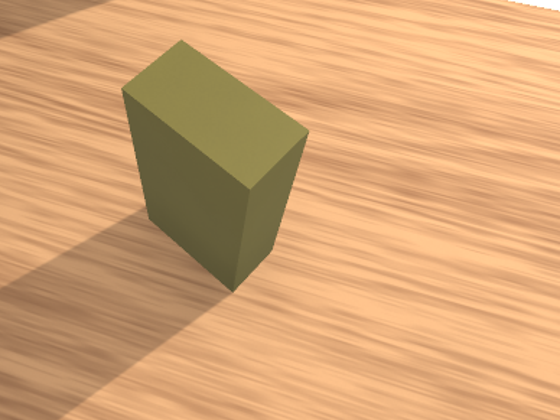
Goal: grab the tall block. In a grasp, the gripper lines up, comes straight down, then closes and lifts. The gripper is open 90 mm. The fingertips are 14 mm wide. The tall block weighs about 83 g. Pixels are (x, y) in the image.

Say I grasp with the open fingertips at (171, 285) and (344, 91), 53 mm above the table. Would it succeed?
Yes
